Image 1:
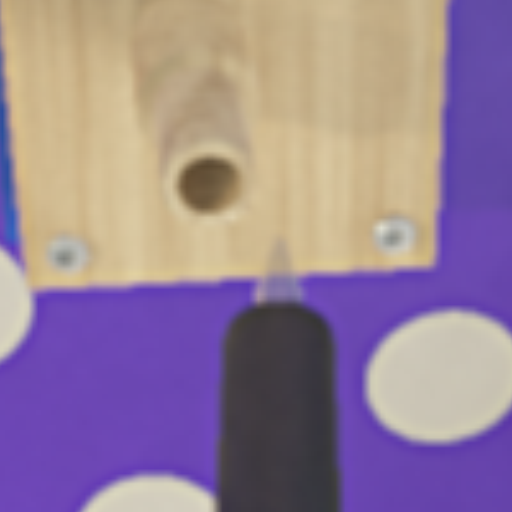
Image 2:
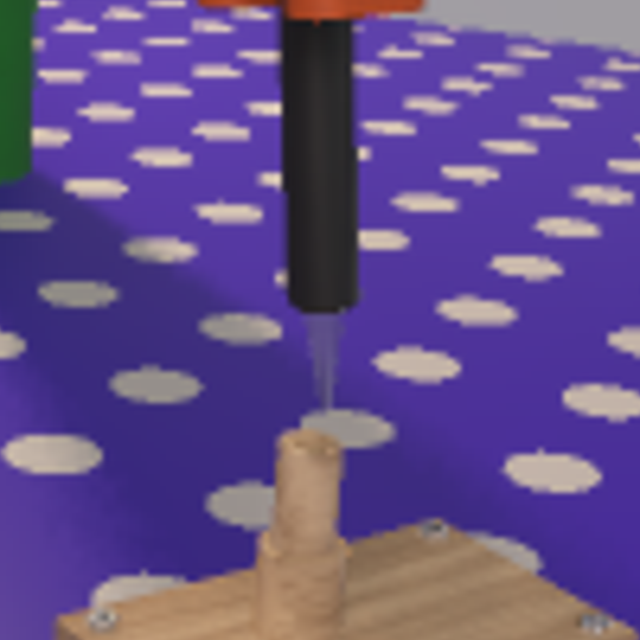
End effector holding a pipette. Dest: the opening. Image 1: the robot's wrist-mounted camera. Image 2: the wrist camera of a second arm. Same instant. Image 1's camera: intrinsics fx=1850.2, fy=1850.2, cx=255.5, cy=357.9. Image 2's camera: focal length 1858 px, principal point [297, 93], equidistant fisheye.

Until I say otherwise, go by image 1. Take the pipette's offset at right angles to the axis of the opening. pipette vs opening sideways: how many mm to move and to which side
6 mm, left
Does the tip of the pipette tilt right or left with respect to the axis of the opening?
right
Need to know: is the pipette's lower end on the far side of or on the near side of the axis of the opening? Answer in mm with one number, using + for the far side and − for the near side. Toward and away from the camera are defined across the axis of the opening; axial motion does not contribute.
3
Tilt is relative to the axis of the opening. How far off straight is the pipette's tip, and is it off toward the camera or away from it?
2°, toward the camera
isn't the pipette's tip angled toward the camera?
yes
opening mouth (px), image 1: [209, 185]
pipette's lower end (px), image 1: [279, 240]
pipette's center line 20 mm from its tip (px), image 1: [278, 360]
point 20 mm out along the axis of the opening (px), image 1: [224, 288]
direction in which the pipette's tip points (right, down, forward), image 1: [0.01, -0.60, 0.80]
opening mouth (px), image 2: [310, 441]
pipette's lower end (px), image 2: [326, 412]
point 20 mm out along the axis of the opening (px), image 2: [320, 320]
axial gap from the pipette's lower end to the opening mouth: 8 mm
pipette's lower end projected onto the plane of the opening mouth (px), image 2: [322, 459]
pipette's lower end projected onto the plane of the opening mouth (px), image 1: [271, 203]
